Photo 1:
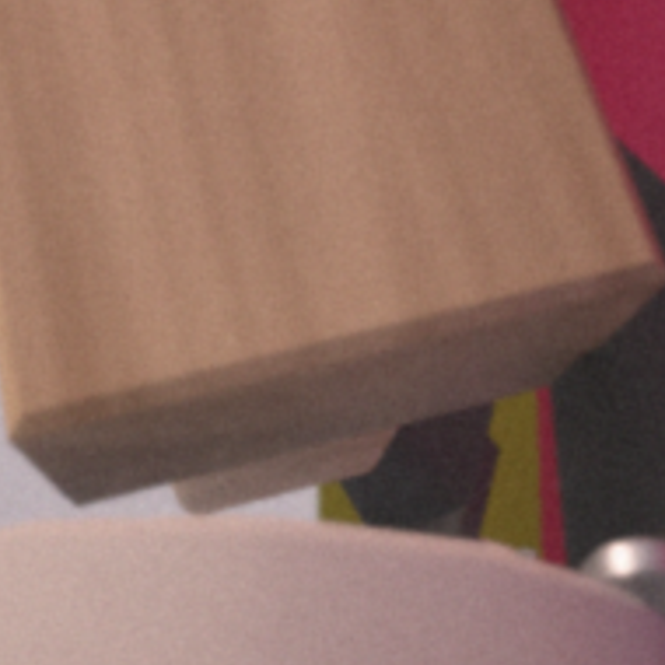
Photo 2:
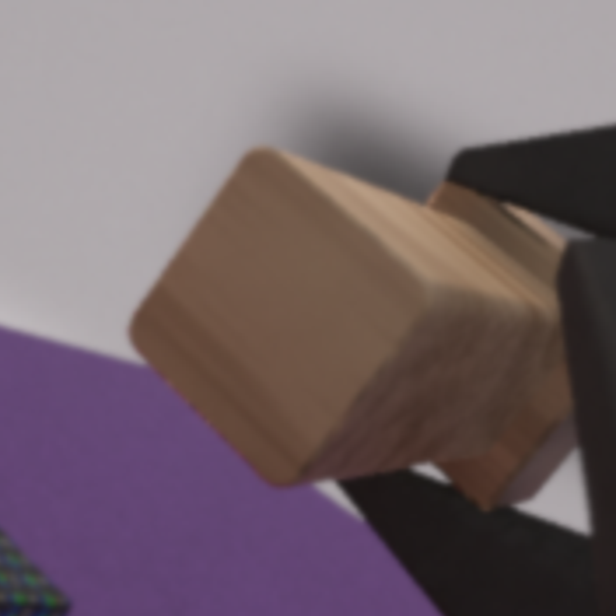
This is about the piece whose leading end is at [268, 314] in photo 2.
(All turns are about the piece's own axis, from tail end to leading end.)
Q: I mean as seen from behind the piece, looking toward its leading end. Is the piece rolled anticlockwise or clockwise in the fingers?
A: Anticlockwise
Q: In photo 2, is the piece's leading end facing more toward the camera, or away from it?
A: Toward
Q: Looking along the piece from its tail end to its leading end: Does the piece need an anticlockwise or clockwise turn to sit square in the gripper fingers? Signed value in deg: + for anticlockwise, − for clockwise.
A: -17
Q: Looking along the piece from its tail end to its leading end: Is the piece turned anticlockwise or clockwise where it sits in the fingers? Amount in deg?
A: Anticlockwise, 17°
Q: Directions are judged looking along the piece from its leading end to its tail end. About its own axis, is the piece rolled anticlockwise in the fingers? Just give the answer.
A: No
